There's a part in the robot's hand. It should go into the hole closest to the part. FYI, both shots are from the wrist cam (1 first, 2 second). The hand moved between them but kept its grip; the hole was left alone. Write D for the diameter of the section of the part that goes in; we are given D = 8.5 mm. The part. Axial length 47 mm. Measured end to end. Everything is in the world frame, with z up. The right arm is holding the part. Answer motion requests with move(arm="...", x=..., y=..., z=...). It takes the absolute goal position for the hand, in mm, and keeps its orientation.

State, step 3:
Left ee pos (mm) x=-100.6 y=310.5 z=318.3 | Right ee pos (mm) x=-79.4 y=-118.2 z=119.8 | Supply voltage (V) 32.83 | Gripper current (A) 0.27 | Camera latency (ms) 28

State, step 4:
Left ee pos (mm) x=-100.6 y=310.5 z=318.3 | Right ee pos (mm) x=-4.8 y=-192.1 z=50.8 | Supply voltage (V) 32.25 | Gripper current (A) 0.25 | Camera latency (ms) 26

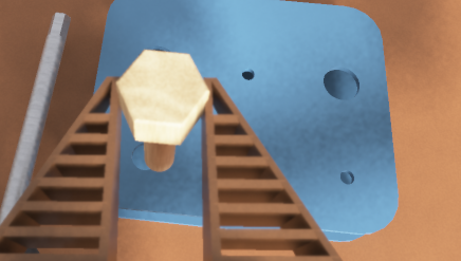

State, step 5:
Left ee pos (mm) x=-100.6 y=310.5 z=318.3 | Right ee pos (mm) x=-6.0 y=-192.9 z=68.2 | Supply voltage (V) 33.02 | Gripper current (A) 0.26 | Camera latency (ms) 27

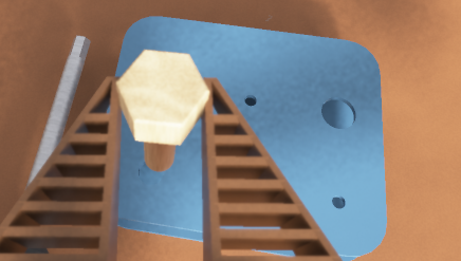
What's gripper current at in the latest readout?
0.26 A
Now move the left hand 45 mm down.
move(arm="left", x=-100.6, y=310.5, z=273.3)
